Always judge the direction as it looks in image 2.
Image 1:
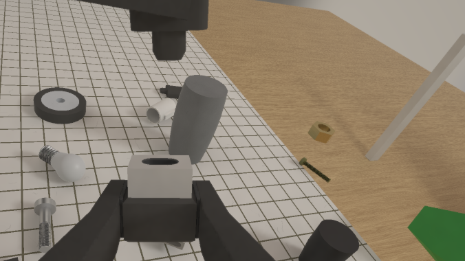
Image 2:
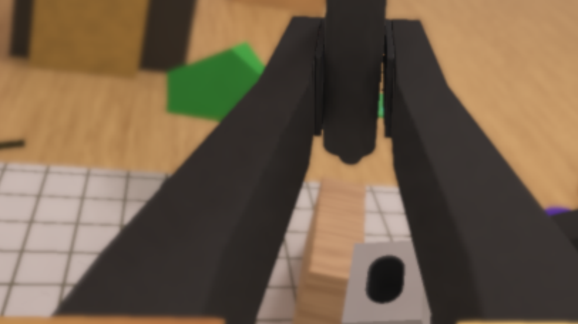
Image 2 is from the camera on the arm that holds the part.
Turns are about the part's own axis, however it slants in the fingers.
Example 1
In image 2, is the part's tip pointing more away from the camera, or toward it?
away
